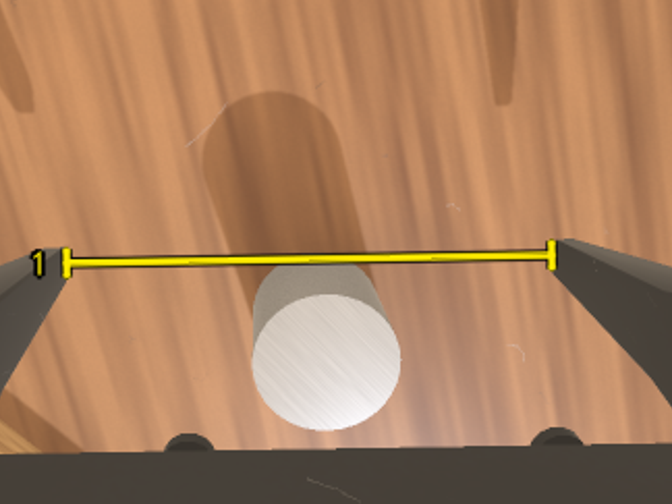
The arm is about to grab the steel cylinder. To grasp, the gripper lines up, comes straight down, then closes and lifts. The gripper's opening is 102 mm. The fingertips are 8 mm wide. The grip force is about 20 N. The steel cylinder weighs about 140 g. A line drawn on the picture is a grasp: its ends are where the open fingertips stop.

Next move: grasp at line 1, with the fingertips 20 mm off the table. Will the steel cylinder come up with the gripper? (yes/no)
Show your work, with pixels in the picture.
Open fingertips: (66, 263) and (551, 255)
Way in: clear.
Between the pads: nothing. They close 2 mm to the side of it.
Answer: no
